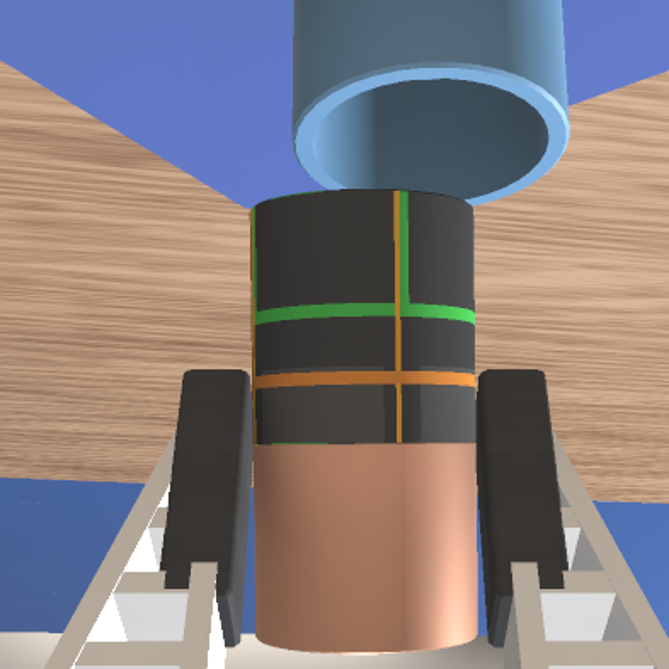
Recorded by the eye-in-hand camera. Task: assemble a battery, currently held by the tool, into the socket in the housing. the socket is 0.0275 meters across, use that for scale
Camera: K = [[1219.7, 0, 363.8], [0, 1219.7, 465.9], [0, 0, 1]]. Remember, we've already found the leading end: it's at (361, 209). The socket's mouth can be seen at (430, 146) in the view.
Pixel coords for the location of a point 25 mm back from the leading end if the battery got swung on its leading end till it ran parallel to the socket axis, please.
(362, 412)
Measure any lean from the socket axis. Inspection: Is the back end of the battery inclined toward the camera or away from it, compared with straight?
The back end is inclined 17° away from the camera.
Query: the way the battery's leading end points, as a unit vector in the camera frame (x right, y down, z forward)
[-0.01, -1.00, -0.02]
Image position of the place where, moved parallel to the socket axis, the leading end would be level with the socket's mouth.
(361, 156)
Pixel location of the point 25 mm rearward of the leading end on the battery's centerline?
(364, 424)
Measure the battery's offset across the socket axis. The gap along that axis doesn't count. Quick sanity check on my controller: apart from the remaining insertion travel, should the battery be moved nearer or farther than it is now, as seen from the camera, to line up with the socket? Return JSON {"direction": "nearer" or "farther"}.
{"direction": "nearer"}
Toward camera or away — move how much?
2 mm toward the camera.
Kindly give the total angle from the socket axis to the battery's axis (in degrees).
17
